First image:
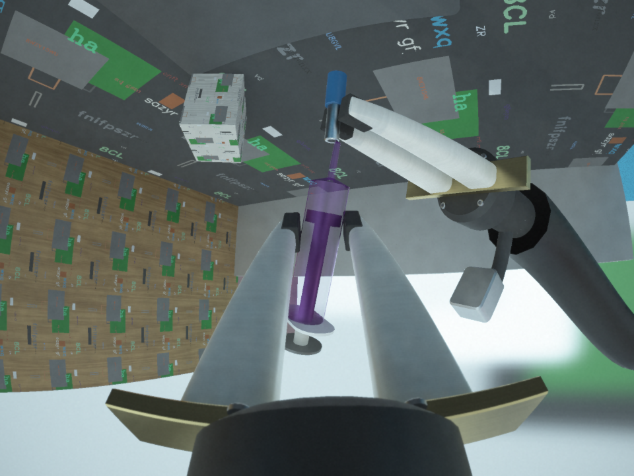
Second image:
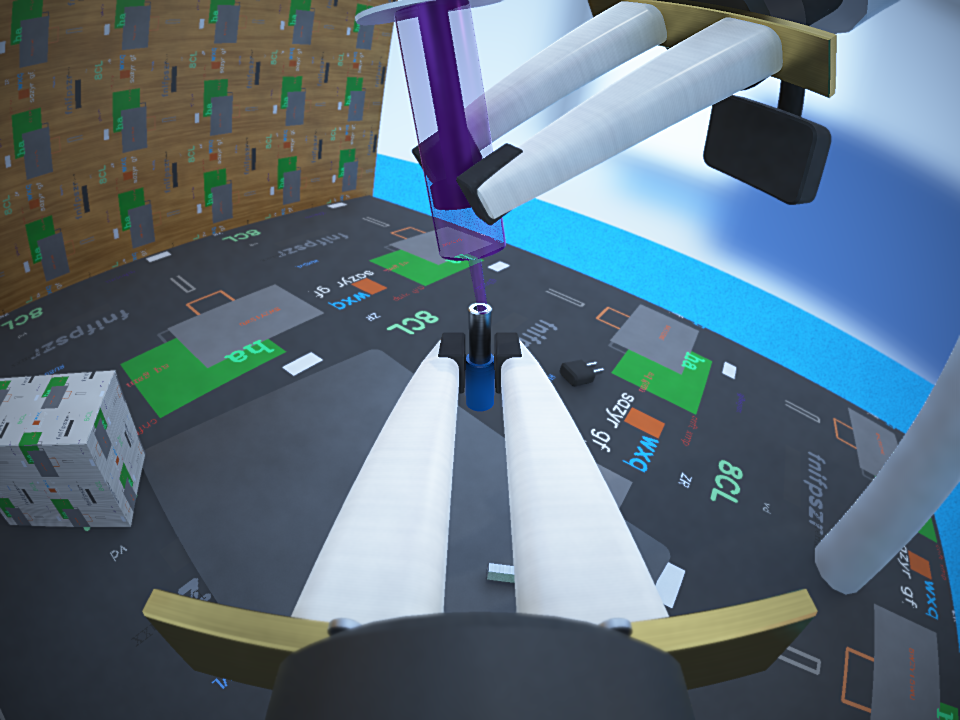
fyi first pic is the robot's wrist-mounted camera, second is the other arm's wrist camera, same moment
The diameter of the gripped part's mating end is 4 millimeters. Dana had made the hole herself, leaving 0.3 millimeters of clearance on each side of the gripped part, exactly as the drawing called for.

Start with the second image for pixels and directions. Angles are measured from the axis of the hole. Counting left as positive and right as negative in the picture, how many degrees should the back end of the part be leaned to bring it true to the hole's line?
-8°
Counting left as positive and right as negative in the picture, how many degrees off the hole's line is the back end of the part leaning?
8°
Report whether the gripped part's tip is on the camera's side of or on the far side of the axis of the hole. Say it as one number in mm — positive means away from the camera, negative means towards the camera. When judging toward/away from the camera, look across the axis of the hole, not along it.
-3
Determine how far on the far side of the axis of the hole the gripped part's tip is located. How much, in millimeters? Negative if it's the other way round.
-3
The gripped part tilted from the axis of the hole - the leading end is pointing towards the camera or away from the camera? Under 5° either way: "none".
none
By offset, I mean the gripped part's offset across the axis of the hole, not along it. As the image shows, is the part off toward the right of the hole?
Yes
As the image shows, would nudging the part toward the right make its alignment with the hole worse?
Yes
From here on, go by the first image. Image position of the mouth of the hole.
[331, 140]
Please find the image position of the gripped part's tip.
[337, 142]
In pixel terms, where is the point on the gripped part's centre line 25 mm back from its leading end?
[328, 190]
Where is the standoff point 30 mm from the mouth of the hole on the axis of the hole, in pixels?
[326, 198]
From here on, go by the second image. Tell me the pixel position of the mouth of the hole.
[480, 308]
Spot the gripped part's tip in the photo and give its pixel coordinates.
[483, 311]
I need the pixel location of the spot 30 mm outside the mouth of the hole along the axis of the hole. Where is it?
[480, 219]
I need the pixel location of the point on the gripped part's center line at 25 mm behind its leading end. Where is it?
[470, 238]
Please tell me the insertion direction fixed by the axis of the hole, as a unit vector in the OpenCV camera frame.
[0.00, 0.82, 0.57]
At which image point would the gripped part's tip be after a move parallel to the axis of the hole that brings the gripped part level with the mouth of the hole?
[483, 312]
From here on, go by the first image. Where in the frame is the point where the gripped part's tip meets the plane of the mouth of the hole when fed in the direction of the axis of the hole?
[337, 141]
